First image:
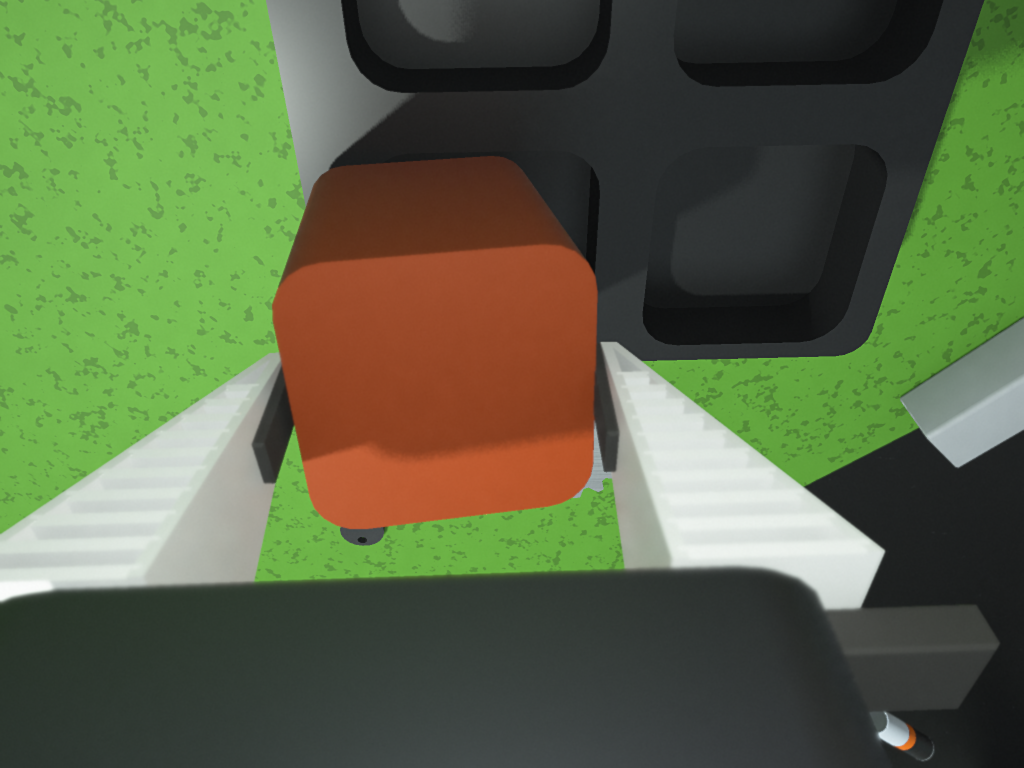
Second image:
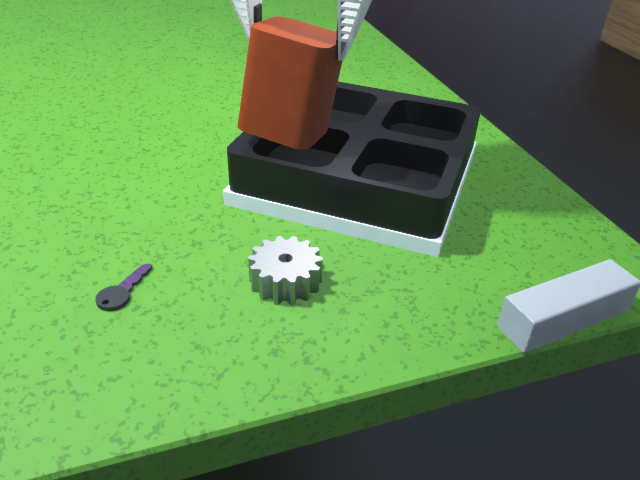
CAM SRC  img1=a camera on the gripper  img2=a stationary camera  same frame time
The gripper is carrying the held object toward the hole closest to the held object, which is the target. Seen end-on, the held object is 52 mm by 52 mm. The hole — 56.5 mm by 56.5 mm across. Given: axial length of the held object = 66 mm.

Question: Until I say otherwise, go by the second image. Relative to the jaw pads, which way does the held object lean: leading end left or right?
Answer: left
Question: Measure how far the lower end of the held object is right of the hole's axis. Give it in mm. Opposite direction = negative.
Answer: -12.8
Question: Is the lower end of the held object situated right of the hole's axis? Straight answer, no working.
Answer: no
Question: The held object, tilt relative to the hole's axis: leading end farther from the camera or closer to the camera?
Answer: closer
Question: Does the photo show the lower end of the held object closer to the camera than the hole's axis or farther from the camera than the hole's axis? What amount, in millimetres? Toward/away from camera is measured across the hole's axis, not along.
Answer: farther, 7.1 mm
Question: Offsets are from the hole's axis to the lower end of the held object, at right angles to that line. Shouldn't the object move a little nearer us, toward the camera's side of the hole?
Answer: Yes
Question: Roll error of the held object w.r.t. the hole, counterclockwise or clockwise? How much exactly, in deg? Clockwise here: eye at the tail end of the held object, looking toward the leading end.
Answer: counterclockwise, 1°
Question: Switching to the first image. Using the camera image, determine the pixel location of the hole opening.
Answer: (486, 259)
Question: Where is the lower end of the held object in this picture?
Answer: (428, 267)
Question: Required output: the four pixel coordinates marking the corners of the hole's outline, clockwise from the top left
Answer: (362, 154), (602, 149), (590, 347), (389, 352)
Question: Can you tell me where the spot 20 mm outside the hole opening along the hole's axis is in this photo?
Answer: (486, 300)
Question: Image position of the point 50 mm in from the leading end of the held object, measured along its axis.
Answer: (441, 356)
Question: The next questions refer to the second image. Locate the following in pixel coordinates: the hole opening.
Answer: (301, 142)
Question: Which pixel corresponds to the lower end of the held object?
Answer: (283, 128)
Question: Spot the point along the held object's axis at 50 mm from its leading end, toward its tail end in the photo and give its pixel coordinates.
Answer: (296, 56)
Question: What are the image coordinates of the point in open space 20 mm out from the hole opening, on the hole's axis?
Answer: (302, 115)
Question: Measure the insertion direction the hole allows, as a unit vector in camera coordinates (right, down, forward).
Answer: [-0.03, 0.80, 0.61]
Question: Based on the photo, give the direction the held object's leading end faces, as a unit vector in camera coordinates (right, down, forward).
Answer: [-0.20, 0.83, 0.52]
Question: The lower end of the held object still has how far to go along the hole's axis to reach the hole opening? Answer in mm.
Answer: 6.5 mm
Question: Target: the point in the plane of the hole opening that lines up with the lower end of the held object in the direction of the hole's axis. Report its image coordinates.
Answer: (283, 137)
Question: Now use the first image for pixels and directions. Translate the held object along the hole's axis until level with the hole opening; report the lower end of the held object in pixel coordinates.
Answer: (429, 255)
